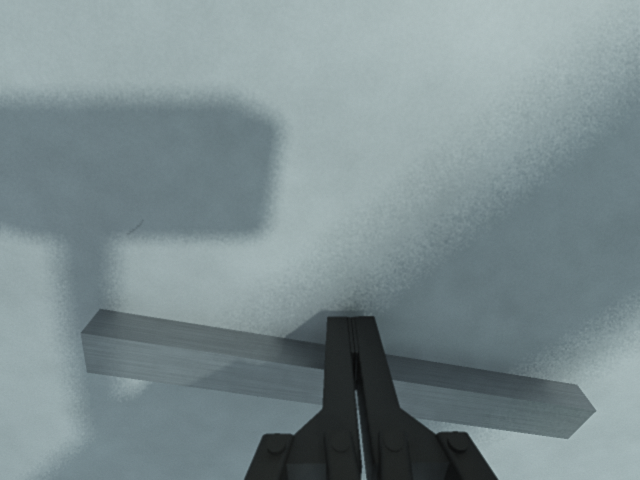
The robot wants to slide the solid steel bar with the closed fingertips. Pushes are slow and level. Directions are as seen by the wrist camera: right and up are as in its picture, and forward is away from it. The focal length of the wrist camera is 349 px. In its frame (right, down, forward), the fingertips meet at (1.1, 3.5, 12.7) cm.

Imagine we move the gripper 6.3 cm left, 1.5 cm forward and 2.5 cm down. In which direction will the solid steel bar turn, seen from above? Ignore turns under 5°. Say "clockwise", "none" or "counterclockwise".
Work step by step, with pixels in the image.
The push goes from (350, 335) to (191, 388).
In the image, it goes mostly left.
The center of mass is at (352, 379).
The push's line passes above the center of mass.
Pushing left, above the center of mass, turns it counterclockwise.
Answer: counterclockwise
